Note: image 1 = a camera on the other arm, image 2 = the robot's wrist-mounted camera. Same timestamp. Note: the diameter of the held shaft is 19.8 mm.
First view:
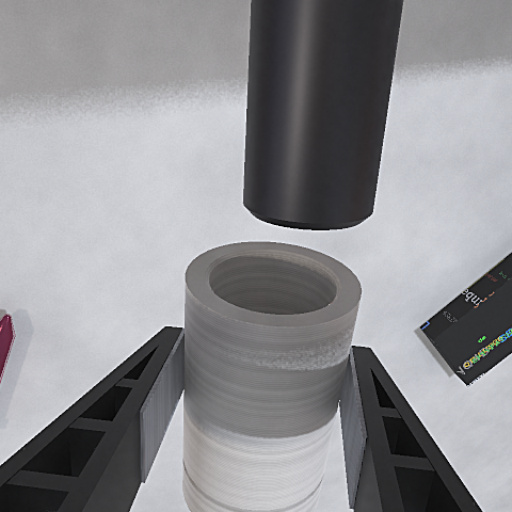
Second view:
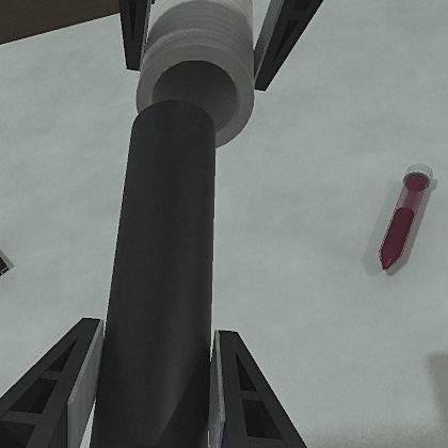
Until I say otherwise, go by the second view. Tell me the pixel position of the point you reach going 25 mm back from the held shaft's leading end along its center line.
x=167, y=213
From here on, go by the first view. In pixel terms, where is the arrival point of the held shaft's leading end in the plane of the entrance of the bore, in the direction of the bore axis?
x=298, y=278
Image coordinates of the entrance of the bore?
x=273, y=278
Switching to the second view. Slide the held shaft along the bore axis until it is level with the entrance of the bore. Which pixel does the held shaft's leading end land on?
x=177, y=103
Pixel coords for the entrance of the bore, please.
x=194, y=103
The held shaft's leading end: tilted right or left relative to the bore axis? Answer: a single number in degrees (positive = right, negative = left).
-2
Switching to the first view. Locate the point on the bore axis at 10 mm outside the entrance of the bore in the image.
x=279, y=221
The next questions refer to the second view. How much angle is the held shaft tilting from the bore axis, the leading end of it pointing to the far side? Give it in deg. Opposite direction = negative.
-7
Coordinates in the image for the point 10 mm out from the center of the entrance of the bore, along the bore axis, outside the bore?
x=191, y=127
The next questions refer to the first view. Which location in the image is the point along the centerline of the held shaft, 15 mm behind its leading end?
x=316, y=110
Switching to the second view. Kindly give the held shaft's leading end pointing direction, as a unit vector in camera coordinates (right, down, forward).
[0.10, -0.87, 0.49]
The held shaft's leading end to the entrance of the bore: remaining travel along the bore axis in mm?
11.3 mm
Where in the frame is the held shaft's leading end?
x=173, y=131
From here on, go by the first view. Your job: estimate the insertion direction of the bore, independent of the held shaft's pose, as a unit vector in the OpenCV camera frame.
[-0.07, 0.84, 0.53]
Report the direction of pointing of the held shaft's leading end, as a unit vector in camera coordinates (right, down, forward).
[-0.04, 0.90, 0.43]
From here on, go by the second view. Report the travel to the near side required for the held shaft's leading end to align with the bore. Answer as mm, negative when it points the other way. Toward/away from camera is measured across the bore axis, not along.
+0.6
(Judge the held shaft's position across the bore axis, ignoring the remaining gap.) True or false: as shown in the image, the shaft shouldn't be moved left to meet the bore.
True
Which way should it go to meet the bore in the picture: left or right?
Right
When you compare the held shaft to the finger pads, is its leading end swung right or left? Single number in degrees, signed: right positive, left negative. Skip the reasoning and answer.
-1
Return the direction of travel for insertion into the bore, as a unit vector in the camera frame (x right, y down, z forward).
[0.12, -0.80, 0.59]
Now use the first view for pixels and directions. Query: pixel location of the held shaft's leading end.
x=306, y=214
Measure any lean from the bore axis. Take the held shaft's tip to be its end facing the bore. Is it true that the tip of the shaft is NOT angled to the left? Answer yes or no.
yes
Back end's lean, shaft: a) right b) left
b
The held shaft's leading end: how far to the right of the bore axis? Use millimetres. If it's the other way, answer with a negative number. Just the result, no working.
+4.0
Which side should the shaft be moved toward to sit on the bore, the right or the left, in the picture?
left
